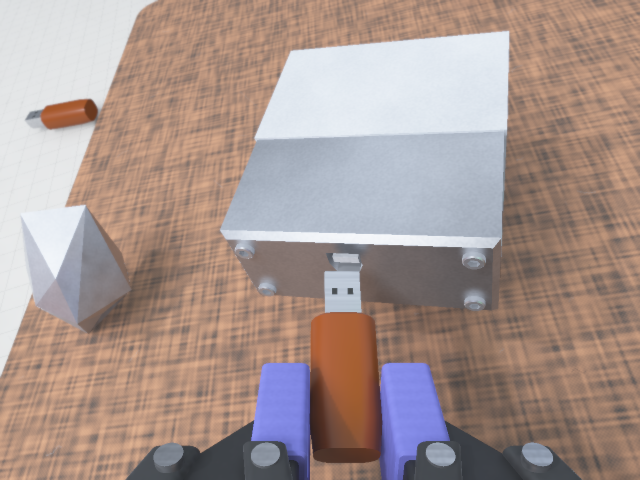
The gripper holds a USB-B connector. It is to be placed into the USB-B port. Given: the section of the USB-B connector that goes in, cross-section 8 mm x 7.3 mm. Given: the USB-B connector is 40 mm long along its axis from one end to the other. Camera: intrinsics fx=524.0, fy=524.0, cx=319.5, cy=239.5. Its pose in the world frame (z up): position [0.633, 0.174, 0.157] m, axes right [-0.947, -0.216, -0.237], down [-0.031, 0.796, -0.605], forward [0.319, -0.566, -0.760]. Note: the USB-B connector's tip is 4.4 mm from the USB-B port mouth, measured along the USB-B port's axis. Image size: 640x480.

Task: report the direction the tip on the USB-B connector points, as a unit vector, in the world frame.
[0.22, -0.98, 0.01]

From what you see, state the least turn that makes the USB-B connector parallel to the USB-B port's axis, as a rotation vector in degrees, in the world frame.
[1, 0, -13]

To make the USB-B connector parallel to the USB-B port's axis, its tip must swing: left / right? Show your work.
Tip at (341, 279)
30 mm back along its center line: (345, 402)
If it were straight, that would be at (313, 401)
The difference has a component of 31.2 px right
At about 4.9 px/mm, that's 31.2 / 4.9 = 6.4 mm
Its back end leans asin(6.4 / 30) = 12° that way, so its tip points left
=> Right

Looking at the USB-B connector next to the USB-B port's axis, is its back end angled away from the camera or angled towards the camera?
Towards

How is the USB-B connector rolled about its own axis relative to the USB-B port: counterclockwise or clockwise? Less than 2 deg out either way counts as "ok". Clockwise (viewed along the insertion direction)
Clockwise

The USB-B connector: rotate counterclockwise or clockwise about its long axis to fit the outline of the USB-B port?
Counterclockwise
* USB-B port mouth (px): (345, 262)
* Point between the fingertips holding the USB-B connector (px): (344, 404)
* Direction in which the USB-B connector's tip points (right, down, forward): [0.00, -0.79, 0.61]
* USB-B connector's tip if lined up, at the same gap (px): (341, 277)
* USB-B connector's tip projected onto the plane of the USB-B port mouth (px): (344, 263)
